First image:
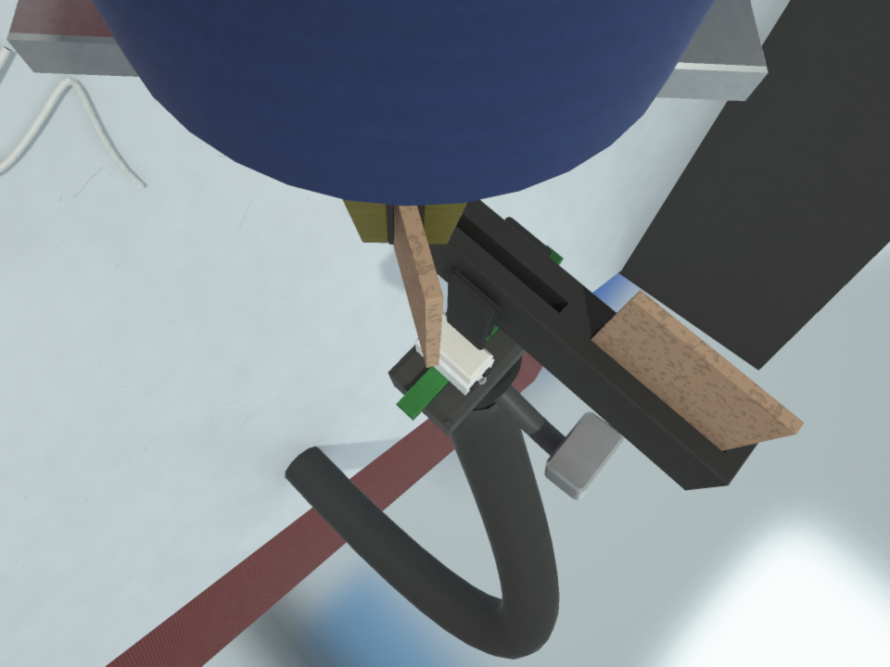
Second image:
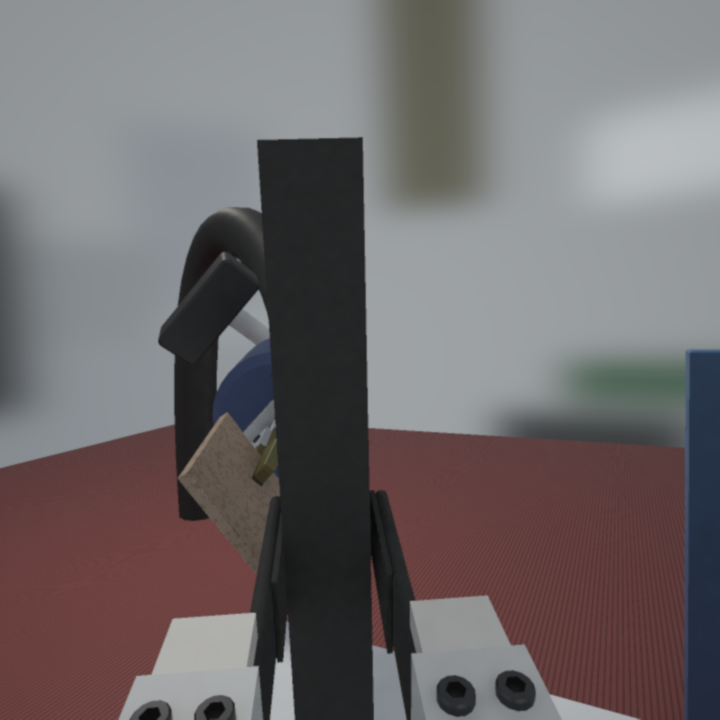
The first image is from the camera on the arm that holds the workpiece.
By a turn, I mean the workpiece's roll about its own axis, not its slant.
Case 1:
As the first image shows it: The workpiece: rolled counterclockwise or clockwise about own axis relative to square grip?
counterclockwise
